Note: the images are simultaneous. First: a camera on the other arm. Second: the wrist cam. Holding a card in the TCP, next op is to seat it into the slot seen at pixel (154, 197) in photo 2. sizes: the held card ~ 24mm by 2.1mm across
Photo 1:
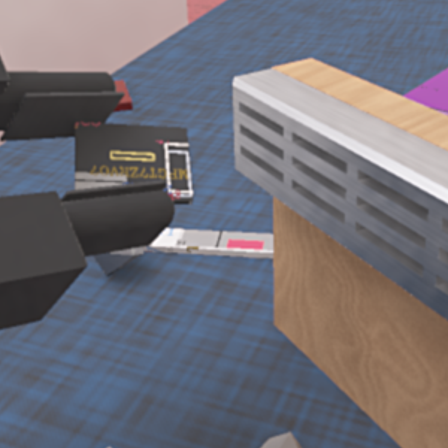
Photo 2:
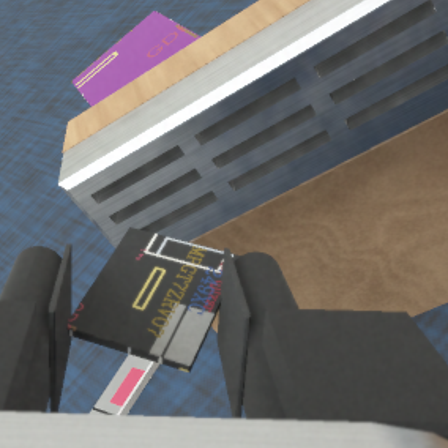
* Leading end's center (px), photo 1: [189, 165]
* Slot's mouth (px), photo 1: [260, 141]
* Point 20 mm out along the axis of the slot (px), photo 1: [203, 156]
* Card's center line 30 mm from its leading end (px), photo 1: [82, 160]
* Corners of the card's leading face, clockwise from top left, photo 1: [187, 127], [193, 201], [192, 204], [185, 131]
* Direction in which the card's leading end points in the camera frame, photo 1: [0.98, 0.04, 0.21]
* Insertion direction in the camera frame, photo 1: [0.89, -0.24, 0.38]
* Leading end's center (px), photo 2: [184, 244]
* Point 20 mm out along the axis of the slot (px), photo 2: [153, 249]
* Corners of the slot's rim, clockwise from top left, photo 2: [108, 216], [195, 168], [202, 177], [116, 225]
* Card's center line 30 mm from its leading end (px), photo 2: [129, 342]
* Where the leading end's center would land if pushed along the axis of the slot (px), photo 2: [182, 165]
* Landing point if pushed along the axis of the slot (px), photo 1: [279, 140]
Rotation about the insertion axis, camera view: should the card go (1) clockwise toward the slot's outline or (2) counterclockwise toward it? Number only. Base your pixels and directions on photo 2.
2
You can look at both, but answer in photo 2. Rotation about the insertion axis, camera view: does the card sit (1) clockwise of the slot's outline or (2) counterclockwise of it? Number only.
1
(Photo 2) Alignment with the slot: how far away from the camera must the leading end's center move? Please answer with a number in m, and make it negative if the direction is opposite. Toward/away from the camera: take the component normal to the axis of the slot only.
0.009
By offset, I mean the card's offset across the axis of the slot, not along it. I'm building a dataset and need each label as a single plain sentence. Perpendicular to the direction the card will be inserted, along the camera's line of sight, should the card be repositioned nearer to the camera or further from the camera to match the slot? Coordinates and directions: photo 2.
It should be repositioned further from the camera.
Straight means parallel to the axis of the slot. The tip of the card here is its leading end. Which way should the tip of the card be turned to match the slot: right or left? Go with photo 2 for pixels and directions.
Left
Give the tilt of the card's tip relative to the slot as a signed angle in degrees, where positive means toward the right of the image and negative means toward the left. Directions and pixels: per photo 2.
+19.8°
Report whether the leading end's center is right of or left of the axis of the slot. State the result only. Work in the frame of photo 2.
Right
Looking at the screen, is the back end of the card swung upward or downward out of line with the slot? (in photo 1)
upward
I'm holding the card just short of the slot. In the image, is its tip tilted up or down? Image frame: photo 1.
Down
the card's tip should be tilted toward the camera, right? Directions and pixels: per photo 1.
no
